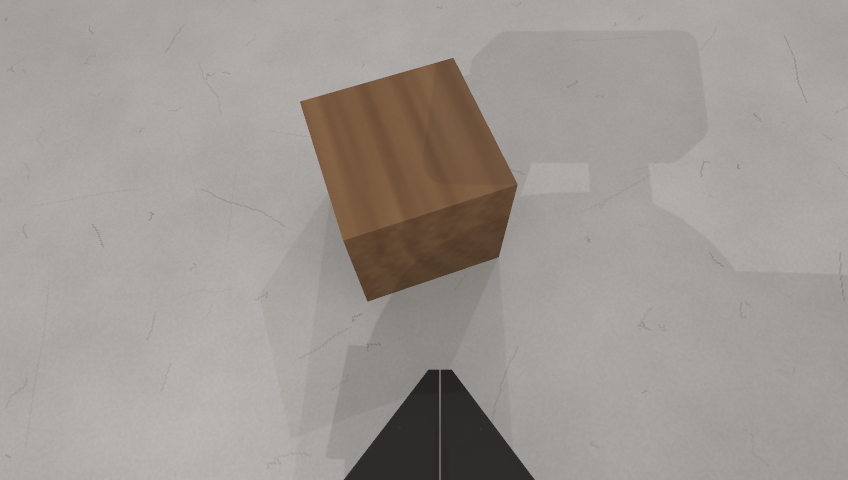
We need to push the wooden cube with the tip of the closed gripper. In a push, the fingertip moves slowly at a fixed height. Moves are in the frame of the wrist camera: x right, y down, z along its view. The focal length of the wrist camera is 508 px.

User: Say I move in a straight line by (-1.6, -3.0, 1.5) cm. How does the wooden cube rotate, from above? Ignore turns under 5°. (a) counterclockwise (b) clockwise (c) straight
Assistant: b

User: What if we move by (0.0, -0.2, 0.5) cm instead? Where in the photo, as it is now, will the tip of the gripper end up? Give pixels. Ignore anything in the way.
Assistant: (439, 384)
